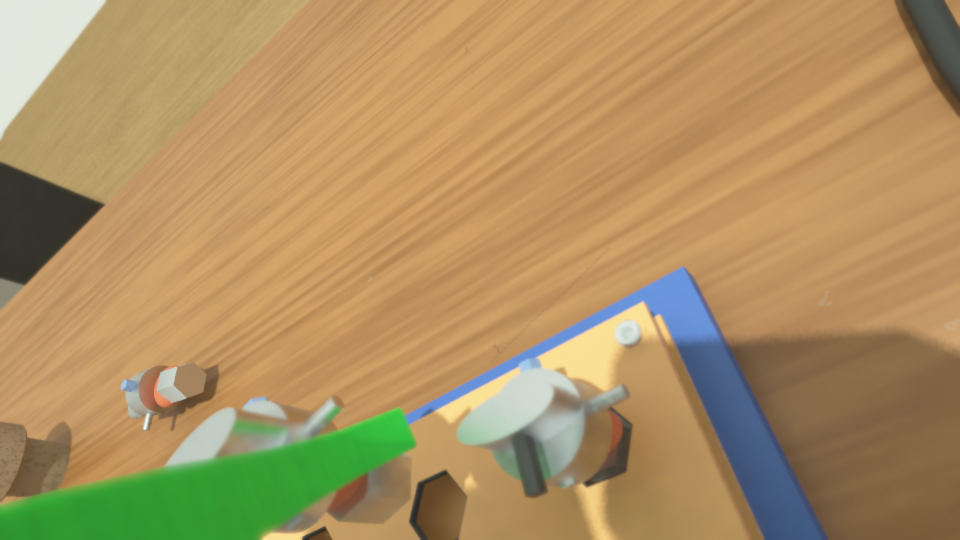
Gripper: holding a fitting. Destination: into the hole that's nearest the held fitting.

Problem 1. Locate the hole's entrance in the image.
[437, 509]
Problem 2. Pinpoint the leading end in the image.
[386, 482]
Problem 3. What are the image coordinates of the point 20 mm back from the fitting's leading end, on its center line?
[310, 471]
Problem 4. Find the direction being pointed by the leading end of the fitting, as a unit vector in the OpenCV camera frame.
[0.56, 0.36, 0.75]
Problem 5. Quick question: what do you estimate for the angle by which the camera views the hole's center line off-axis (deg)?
40 degrees
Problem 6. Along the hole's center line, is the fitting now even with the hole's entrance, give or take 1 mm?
no
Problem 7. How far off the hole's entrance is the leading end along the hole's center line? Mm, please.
25.6 mm
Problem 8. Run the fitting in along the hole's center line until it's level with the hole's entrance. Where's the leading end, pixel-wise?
[463, 492]
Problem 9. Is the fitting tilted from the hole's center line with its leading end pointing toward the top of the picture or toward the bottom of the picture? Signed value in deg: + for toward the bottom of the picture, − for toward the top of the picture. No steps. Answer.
0
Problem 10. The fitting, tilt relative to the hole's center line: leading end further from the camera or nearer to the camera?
further
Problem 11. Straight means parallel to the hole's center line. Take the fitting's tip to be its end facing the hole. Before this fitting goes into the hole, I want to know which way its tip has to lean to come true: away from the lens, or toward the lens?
Toward the lens
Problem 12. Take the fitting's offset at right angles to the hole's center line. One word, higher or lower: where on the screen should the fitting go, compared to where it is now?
lower
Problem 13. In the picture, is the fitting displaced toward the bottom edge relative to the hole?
No
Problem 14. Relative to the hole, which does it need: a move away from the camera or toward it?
away
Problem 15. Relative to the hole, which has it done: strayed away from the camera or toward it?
toward
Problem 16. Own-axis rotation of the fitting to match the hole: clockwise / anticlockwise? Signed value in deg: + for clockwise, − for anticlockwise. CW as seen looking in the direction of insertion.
17
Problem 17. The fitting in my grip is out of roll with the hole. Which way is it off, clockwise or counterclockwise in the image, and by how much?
Counterclockwise, by 17°.
